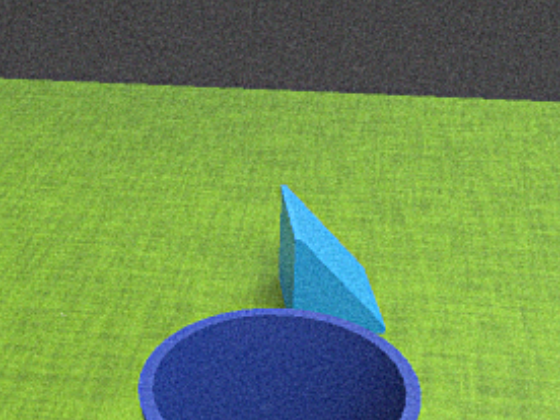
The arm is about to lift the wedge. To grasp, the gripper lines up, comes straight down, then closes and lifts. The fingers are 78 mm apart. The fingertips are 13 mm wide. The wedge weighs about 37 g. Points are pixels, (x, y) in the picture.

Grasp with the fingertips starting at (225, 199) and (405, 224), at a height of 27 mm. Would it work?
No
